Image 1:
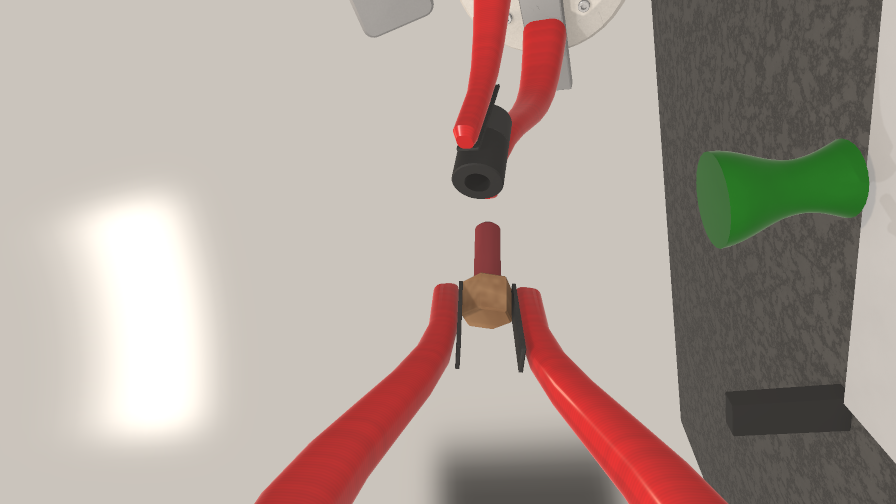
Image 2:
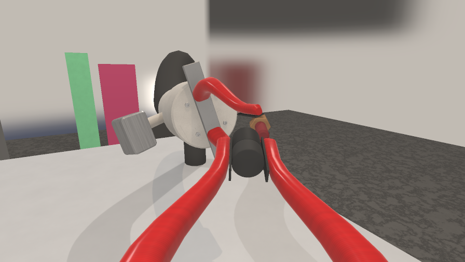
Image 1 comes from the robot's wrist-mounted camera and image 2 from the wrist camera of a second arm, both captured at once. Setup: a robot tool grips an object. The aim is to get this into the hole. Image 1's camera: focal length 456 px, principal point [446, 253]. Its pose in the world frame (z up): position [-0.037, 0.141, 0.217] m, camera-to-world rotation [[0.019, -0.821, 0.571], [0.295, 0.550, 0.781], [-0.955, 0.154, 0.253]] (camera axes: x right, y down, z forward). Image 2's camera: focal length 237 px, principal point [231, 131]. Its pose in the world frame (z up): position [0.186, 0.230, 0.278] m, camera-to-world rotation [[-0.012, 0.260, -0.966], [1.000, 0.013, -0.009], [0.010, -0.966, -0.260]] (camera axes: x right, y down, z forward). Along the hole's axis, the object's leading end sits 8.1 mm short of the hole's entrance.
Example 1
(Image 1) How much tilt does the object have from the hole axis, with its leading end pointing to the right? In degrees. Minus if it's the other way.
-6
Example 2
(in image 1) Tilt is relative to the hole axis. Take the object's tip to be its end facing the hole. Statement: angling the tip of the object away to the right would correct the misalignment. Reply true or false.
true
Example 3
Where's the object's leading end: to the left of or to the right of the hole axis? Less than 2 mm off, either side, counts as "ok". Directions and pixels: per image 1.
Right
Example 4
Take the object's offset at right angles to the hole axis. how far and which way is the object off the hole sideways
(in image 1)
5.2 mm right
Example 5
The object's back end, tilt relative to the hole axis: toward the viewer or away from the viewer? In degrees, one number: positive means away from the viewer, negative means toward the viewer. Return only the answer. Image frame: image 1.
-1
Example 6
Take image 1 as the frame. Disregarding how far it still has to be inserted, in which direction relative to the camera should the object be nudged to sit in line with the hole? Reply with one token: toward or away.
toward
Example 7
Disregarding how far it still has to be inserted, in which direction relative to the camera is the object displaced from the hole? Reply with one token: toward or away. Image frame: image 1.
away
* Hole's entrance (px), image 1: [477, 182]
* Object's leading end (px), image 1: [487, 226]
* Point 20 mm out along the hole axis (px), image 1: [467, 238]
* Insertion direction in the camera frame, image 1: [0.17, -0.83, 0.52]
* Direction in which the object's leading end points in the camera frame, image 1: [0.06, -0.84, 0.54]
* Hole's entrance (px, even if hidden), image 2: [245, 139]
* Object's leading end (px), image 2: [263, 136]
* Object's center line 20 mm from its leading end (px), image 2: [260, 126]
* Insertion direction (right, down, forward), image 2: [-0.01, 0.41, -0.91]
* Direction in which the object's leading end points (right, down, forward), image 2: [-0.03, 0.30, -0.95]
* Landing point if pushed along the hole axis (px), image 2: [264, 142]
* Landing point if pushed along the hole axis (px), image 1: [490, 205]
